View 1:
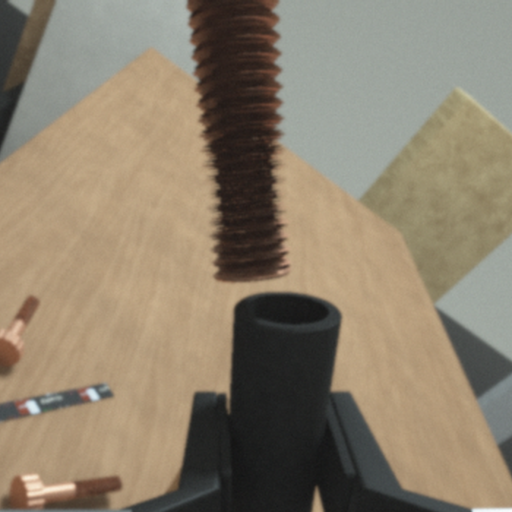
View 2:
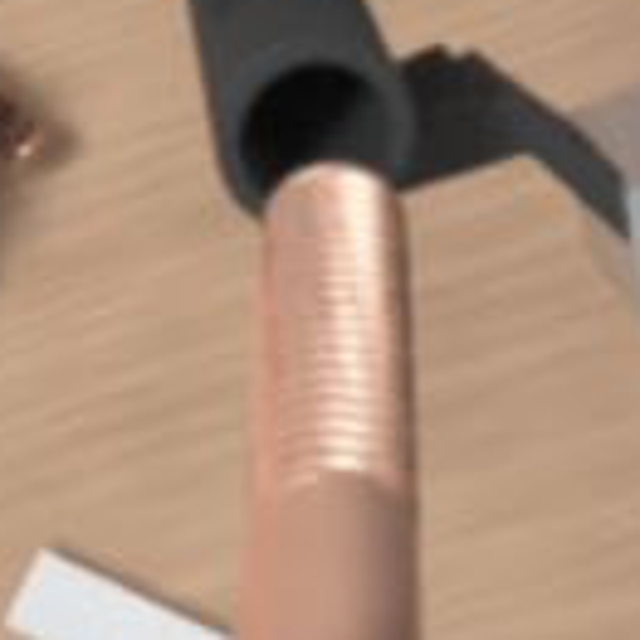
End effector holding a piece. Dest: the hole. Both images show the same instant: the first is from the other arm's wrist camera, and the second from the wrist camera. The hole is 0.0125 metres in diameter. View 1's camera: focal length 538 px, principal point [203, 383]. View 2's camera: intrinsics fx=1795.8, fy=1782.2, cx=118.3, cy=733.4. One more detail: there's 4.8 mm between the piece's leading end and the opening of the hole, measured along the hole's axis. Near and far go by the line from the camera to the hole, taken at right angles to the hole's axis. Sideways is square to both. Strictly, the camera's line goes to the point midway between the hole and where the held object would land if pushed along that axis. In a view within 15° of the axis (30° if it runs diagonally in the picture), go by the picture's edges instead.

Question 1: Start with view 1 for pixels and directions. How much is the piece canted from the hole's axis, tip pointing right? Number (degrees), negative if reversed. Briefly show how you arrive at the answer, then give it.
Tip at [252, 275]
30 mm back along its center line: [235, 45]
If it were straight, that would be at [267, 37]
The difference has a component of 34.0 px left
At about 7.91 px/mm, that's 34.0 / 7.91 = 4.3 mm
Its tail end leans asin(4.3 / 30) = 8° that way, so its tip points right
Answer: 8
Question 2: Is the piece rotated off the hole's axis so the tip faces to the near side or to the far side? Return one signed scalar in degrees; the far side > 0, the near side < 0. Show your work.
If it were straight, the piece would be seen about 73° from end-on
It's seen about 81° from end-on
Its tail end leans 81 - 73 = 8° to the far side, so its tip points to the near side
Answer: -8
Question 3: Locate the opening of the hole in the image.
[287, 308]
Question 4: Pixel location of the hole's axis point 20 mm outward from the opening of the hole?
[301, 168]
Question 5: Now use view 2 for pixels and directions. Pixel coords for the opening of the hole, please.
[315, 139]
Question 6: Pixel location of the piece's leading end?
[334, 227]
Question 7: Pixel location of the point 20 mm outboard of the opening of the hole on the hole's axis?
[345, 233]
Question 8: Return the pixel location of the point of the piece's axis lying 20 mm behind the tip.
[332, 374]
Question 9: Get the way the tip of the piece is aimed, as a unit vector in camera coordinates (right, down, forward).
[0.09, -0.73, 0.68]
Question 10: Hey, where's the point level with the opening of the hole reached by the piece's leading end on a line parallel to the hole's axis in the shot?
[327, 205]
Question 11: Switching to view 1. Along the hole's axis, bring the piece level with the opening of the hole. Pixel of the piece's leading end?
[250, 306]
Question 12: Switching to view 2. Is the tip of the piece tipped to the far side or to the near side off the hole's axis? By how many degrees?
7° to the near side
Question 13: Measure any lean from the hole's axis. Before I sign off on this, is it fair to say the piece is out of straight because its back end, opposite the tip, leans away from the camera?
Yes
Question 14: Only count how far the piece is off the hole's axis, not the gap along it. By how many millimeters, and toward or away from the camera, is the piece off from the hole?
5.6 mm away from the camera.
